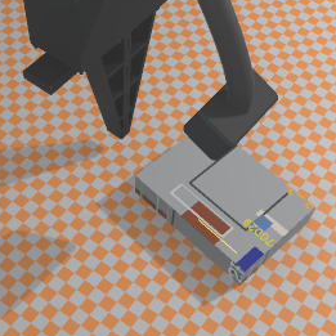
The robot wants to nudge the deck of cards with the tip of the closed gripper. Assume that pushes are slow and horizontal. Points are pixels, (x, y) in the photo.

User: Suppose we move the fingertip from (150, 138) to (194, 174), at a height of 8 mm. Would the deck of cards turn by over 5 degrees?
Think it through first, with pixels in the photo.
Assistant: In the photo, it goes mostly right.
The center of mass is at (222, 198).
The push's line passes through the center of mass.
Pushing right, through the center of mass, slides it with almost no turn.
Answer: No
